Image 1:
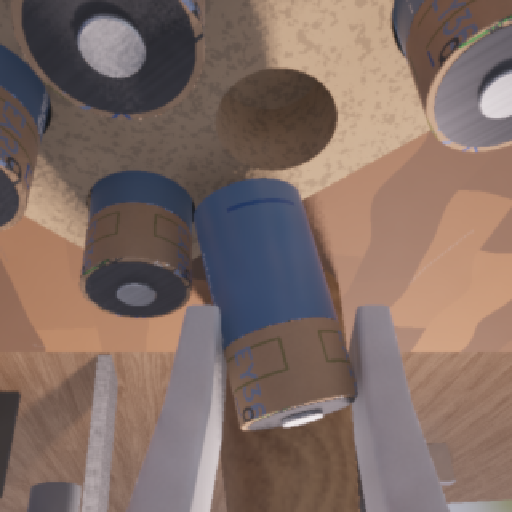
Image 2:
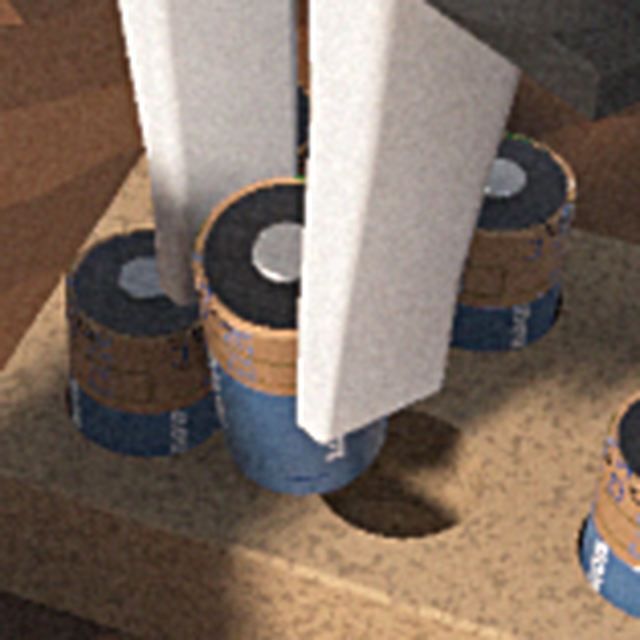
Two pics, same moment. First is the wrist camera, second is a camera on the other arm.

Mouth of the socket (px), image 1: x=277, y=124
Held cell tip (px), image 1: x=247, y=209
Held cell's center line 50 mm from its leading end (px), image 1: x=301, y=414
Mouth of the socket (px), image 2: x=398, y=472
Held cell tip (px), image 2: x=303, y=421
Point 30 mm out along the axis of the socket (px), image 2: x=413, y=342
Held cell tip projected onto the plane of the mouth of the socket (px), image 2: x=300, y=473
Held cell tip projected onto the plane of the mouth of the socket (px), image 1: x=244, y=171

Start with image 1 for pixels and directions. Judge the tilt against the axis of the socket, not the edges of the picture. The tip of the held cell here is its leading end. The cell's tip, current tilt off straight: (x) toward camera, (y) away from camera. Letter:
x

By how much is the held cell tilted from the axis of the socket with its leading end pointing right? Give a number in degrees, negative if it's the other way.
-9.0

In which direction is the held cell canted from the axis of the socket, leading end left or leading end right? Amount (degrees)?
Left, 9.0°

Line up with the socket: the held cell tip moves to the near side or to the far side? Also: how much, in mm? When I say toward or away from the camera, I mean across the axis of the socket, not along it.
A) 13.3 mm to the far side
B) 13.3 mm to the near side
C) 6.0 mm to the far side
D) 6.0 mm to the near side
B

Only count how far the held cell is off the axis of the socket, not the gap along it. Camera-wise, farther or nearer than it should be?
Farther

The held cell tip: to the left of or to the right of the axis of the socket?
Left

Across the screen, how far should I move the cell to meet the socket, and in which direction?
8.7 mm to the right

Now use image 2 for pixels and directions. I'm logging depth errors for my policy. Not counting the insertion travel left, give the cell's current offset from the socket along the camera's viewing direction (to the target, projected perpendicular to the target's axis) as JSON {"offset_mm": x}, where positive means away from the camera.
{"offset_mm": -2.3}
